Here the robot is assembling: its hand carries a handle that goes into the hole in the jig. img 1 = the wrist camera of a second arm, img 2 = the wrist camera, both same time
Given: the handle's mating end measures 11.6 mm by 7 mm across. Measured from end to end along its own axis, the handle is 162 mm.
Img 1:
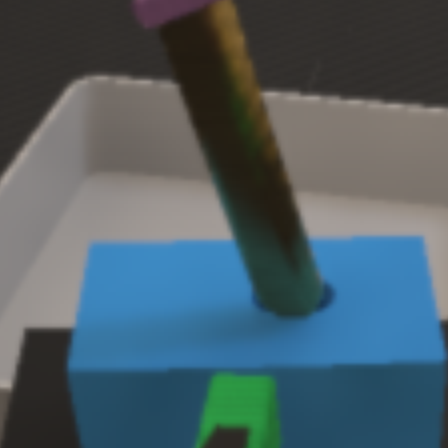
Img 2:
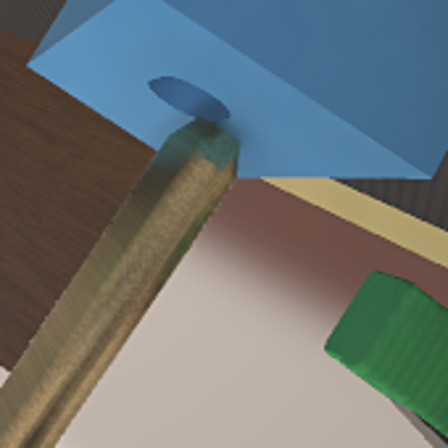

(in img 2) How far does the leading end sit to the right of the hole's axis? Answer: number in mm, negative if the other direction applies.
5
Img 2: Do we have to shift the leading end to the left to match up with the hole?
Yes
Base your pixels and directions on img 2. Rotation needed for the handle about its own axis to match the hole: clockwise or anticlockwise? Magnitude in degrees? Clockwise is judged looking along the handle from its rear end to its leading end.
16° anticlockwise
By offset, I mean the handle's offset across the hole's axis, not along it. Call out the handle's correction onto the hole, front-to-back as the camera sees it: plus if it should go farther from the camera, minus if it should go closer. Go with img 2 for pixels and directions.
-1 mm
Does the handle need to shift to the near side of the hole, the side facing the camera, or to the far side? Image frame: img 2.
near
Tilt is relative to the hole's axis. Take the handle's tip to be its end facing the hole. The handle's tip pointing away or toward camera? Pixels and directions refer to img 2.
toward
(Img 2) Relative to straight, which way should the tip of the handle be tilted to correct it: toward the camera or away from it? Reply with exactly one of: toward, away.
away
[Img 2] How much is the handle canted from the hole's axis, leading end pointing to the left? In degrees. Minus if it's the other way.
-3
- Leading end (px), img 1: (296, 309)
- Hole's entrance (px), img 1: (293, 295)
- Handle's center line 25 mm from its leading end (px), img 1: (253, 188)
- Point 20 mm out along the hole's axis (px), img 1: (291, 195)
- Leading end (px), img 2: (220, 128)
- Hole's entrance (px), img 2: (187, 99)
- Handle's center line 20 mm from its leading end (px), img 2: (129, 263)
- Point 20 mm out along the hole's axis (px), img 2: (104, 240)
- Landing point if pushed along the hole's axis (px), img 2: (224, 122)
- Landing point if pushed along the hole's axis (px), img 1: (296, 314)
